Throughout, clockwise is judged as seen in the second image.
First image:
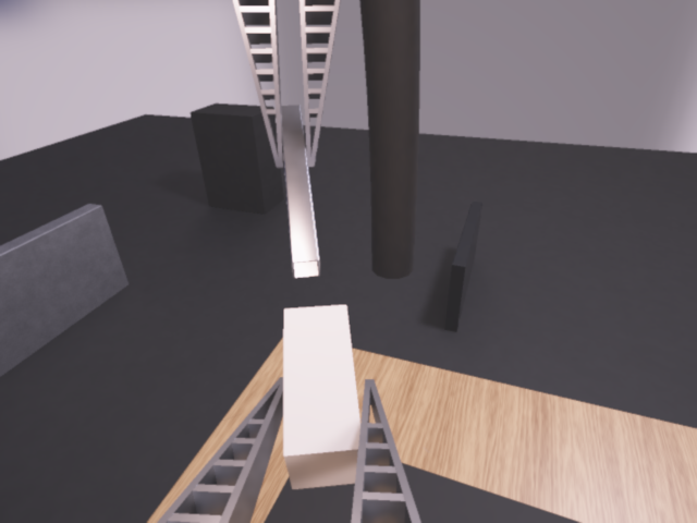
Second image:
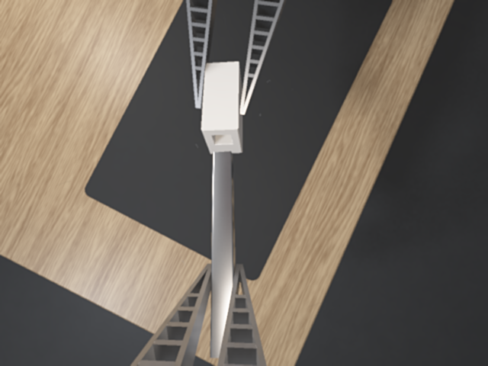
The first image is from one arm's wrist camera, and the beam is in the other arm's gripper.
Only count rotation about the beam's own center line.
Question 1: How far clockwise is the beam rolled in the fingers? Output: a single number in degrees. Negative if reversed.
0
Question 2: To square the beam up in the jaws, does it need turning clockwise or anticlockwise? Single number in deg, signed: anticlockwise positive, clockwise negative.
0
